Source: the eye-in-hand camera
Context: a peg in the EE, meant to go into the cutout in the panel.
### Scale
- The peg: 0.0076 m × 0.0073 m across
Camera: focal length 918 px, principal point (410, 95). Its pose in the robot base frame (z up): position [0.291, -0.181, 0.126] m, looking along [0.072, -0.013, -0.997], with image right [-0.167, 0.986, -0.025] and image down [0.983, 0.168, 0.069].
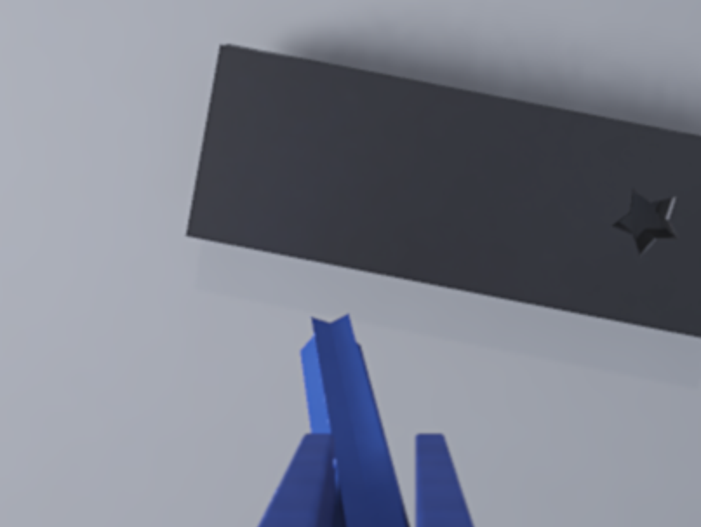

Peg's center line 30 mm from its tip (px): (361, 490)
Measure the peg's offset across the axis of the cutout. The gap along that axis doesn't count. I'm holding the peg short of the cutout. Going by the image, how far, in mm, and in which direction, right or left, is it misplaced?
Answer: 44.0 mm, left
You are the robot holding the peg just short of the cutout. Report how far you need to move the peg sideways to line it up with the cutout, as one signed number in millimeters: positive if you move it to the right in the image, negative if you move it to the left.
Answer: +44.0 mm
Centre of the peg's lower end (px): (330, 338)
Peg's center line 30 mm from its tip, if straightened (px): (293, 448)
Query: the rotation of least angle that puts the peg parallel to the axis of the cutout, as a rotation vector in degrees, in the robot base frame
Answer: [13, -6, 0]
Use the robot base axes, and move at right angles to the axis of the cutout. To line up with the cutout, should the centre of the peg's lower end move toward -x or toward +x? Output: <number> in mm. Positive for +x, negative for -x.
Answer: -17.4
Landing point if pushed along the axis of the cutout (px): (347, 288)
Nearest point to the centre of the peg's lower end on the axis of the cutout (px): (690, 259)
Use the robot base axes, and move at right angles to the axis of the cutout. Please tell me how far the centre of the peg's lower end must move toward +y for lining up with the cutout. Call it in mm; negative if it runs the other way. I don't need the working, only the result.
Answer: 41.7
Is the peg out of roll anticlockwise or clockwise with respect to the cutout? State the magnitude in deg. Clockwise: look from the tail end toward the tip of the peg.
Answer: Anticlockwise, 12°
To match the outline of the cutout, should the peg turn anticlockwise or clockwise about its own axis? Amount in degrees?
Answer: Clockwise, 12°
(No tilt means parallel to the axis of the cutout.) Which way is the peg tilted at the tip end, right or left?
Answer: Left
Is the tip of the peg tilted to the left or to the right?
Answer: The tip is tilted to the left.
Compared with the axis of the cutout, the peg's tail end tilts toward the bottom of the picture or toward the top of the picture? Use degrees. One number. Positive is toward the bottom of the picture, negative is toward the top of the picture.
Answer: 8
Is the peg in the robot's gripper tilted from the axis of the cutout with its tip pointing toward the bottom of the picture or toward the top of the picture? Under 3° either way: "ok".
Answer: Up
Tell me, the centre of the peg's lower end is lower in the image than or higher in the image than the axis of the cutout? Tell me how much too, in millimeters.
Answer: Lower, 10.2 mm
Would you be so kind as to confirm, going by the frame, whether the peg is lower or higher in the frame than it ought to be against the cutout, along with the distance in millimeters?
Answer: Lower, 10.2 mm
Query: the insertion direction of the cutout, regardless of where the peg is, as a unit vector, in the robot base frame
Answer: [0.00, 0.00, -1.00]
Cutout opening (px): (647, 221)
